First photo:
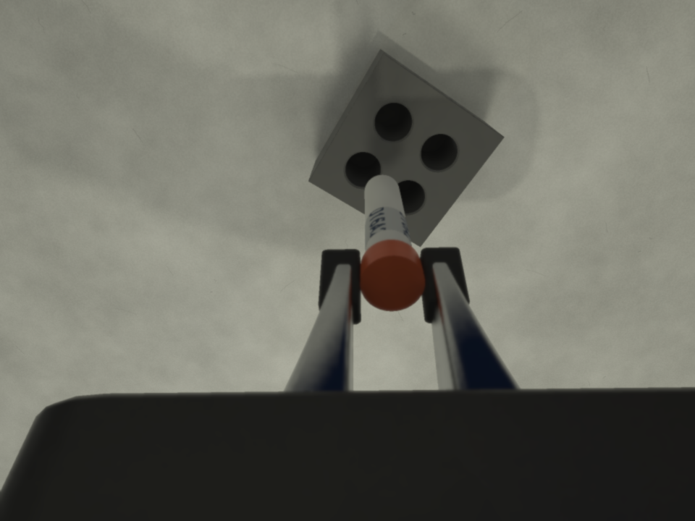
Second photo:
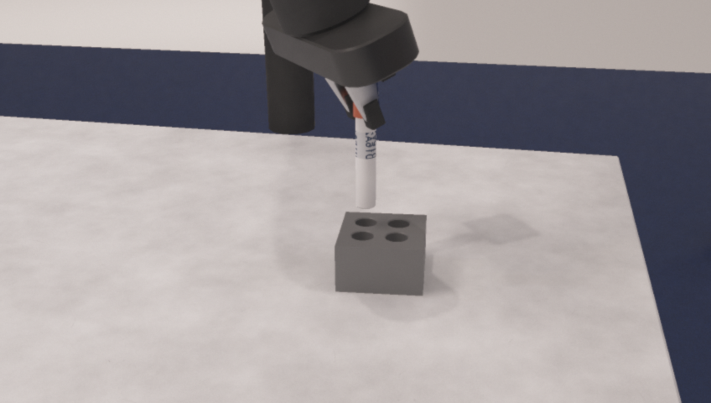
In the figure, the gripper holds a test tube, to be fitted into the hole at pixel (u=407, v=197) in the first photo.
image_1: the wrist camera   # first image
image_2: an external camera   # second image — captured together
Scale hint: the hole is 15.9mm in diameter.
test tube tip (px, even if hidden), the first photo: (381, 191)
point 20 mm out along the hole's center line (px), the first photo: (411, 213)
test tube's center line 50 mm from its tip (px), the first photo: (387, 241)
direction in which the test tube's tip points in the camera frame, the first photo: [0.02, -0.47, 0.88]
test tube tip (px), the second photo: (365, 205)
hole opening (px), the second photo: (362, 235)
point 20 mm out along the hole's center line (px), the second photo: (362, 209)
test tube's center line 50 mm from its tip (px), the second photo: (365, 138)
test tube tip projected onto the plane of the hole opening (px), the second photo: (365, 226)
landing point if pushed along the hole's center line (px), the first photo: (380, 179)

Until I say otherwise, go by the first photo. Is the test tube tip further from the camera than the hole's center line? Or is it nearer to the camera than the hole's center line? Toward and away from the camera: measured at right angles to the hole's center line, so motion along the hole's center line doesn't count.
nearer

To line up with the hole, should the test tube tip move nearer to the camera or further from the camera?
further

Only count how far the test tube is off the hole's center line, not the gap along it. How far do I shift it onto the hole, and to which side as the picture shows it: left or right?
10.4 mm to the right

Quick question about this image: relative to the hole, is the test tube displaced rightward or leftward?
It's displaced leftward.

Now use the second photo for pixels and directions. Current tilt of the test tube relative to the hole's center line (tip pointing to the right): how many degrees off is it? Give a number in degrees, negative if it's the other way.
0

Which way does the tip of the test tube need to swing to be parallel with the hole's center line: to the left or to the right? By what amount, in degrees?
0 degrees
